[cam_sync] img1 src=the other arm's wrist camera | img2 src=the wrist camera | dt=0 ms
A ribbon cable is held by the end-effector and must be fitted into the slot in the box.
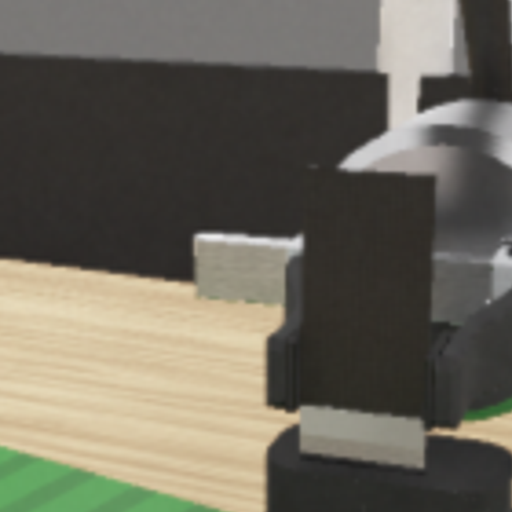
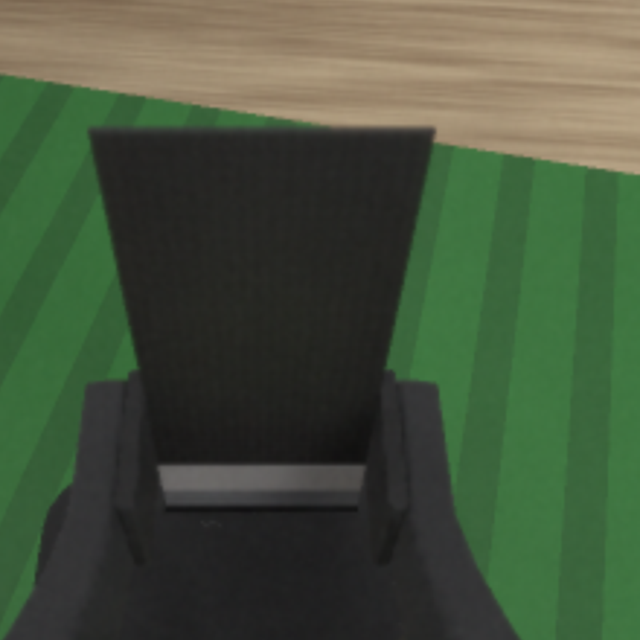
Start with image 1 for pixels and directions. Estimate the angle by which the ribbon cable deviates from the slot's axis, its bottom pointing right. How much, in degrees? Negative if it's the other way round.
0.0
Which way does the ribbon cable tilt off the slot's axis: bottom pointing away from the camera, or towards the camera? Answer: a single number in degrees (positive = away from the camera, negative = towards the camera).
0.0
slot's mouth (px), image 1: (361, 464)
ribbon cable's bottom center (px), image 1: (361, 458)
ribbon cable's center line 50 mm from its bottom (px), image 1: (367, 212)
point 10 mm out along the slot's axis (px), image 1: (362, 418)
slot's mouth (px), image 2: (261, 506)
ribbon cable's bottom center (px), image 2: (261, 502)
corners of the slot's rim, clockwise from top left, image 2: (166, 502), (357, 502), (357, 511), (165, 511)
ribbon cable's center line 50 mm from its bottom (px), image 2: (261, 211)
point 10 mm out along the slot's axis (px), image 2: (261, 469)
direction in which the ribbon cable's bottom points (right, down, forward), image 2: [0.00, 0.51, 0.86]
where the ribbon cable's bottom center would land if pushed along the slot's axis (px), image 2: (261, 506)
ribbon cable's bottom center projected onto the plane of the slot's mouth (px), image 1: (361, 464)
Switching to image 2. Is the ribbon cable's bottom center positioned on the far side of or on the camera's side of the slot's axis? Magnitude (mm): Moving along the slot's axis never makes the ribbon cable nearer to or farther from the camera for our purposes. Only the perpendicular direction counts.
0.0 mm
